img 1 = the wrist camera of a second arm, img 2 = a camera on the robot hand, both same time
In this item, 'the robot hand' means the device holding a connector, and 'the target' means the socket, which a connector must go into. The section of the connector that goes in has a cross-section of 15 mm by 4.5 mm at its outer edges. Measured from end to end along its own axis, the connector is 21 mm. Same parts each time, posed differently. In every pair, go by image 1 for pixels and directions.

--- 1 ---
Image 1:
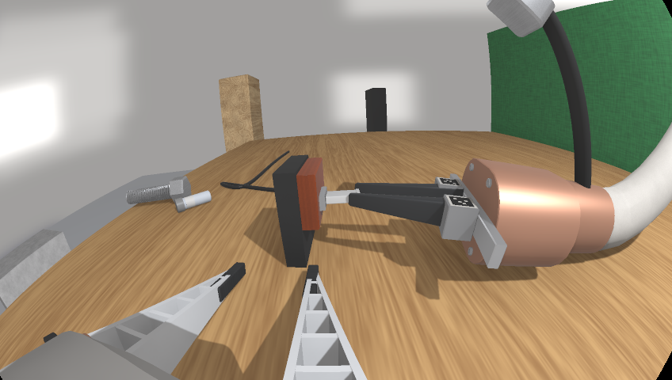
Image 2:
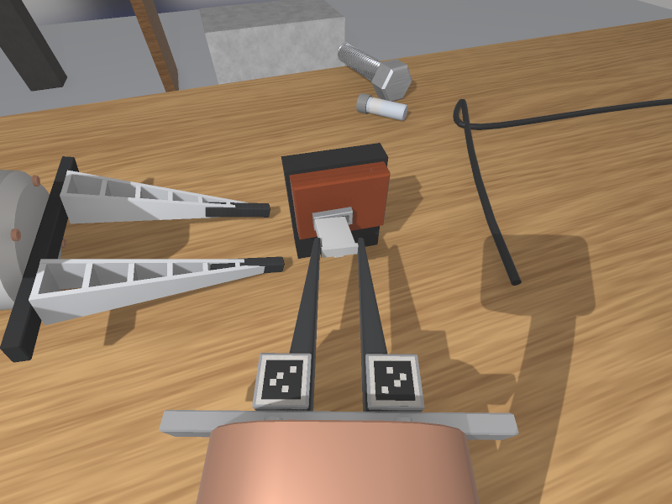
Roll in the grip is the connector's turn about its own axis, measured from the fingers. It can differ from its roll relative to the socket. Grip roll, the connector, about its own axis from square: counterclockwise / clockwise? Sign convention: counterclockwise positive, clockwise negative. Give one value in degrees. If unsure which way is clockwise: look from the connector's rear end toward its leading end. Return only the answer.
-6

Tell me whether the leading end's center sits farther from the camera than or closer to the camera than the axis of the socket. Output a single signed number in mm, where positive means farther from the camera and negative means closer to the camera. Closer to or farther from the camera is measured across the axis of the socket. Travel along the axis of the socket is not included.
-2.2

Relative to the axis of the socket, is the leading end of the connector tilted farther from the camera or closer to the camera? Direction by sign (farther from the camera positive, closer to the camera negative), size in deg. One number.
0

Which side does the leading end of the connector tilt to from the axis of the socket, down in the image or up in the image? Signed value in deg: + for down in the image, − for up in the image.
+1
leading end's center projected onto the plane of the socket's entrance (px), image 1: (326, 197)
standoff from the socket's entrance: 0.3 mm

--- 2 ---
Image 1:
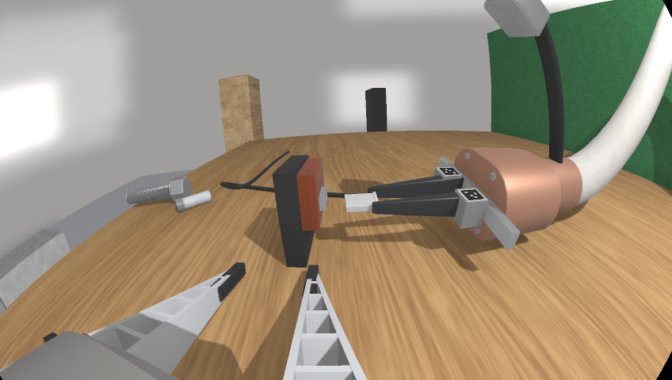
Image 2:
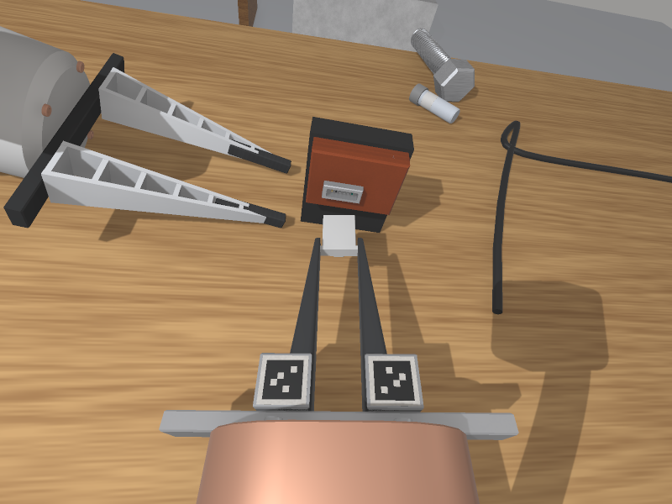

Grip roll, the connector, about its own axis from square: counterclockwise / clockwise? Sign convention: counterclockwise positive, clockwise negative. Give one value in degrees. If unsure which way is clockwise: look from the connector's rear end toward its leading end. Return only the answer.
0

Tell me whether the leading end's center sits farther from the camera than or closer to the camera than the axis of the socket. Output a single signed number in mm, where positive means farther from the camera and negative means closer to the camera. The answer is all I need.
+1.3

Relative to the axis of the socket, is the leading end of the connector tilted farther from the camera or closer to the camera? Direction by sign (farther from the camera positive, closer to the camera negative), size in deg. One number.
-3

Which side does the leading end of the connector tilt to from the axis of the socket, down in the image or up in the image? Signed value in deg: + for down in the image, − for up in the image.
+1
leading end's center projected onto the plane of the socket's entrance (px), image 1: (326, 203)
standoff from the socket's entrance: 11.6 mm

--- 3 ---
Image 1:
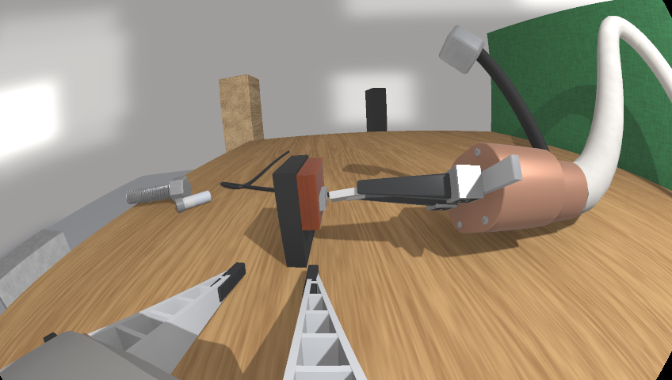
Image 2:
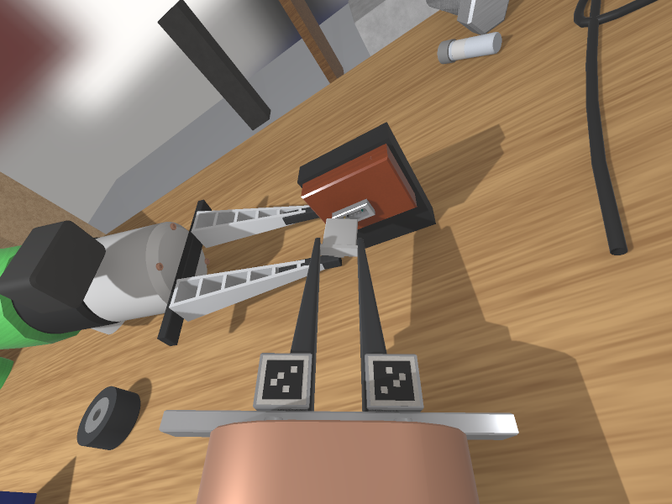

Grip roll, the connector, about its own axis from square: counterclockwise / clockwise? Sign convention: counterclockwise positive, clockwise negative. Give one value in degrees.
+2

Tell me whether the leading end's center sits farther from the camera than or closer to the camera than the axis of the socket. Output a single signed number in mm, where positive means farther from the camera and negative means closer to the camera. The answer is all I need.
-5.3

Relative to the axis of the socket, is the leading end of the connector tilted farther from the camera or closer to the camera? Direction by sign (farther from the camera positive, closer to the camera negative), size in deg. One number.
+2

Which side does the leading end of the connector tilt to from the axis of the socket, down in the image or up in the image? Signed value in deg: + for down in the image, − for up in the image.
+7
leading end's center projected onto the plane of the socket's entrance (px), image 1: (325, 197)
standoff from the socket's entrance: 3.1 mm
